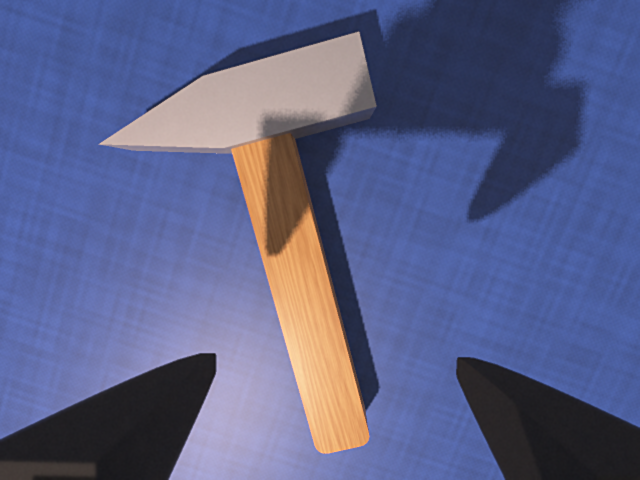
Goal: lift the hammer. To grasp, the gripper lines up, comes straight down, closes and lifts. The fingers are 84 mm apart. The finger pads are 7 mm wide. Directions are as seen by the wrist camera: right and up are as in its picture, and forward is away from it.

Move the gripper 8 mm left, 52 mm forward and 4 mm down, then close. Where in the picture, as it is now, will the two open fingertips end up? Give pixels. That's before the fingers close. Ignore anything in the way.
[228, 336] and [402, 339]

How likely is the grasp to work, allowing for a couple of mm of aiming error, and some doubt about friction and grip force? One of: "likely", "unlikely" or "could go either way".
unlikely

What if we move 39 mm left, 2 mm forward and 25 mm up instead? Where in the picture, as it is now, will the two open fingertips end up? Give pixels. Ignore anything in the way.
[109, 291] and [345, 294]

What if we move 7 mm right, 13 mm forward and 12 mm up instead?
[244, 320] and [463, 323]

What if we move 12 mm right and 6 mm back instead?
[247, 367] and [499, 371]

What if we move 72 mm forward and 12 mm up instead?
[251, 298] and [409, 300]

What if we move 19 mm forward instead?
[228, 347] and [440, 351]

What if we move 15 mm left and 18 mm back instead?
[151, 380] and [425, 385]
